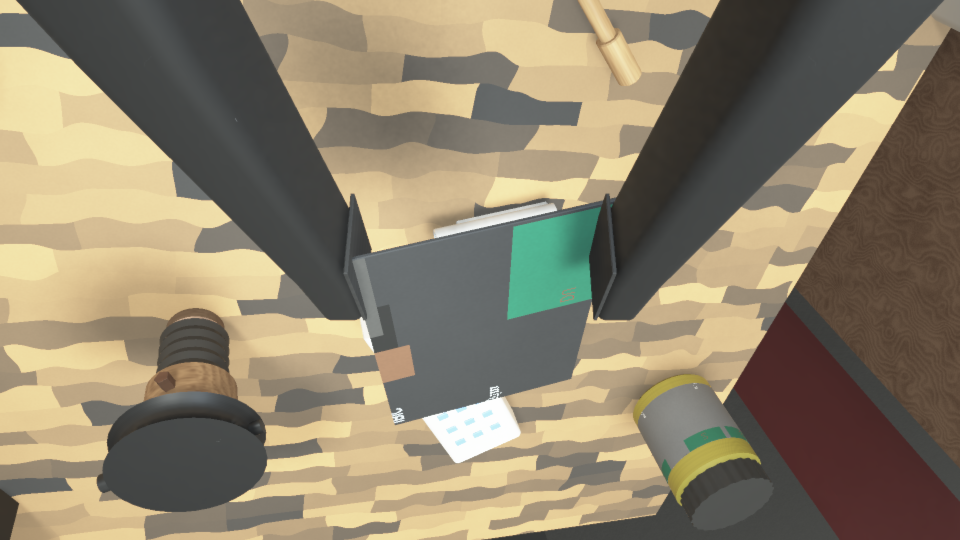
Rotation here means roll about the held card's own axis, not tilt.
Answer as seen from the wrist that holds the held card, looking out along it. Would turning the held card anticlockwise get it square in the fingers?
No
